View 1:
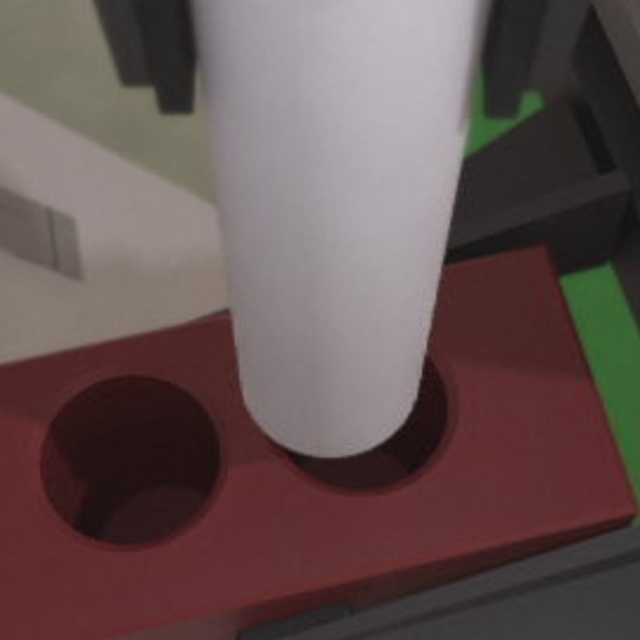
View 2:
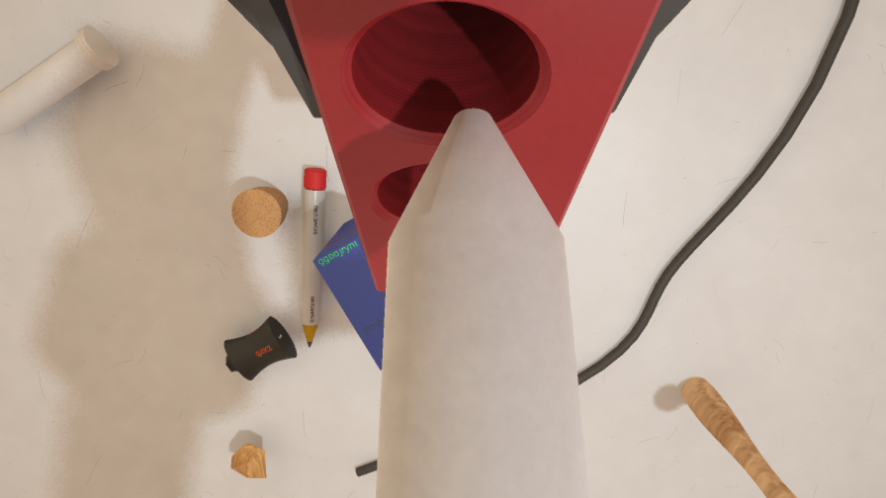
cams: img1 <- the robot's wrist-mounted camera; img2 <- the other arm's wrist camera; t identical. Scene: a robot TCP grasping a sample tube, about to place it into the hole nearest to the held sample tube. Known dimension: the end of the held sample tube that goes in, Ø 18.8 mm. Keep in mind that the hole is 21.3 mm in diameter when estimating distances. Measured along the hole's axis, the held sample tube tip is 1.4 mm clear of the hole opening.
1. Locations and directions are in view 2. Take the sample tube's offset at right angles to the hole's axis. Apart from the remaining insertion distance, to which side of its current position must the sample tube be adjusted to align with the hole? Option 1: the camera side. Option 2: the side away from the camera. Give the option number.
1

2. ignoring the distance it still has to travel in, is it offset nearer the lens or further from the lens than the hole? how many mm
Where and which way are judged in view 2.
further from the lens, 4.7 mm

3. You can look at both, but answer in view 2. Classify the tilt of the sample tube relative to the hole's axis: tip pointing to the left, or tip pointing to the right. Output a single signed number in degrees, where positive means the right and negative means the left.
0

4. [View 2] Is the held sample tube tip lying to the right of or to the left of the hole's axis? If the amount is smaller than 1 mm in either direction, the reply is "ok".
right

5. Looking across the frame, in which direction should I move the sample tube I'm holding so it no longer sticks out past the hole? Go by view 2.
To the left.
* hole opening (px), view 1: (358, 401)
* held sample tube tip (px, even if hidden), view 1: (328, 431)
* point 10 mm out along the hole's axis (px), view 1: (361, 367)
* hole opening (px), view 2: (445, 85)
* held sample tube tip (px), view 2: (472, 120)
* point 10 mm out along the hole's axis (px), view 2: (445, 160)
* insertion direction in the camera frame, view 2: [0.00, -0.91, 0.41]
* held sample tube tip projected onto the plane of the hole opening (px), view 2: (472, 111)
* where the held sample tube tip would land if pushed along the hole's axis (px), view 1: (327, 435)

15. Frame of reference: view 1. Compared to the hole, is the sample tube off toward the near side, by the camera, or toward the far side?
Toward the near side, 4.4 mm.

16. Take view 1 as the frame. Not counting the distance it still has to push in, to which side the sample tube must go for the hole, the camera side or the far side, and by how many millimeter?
To the far side, 4.4 mm.
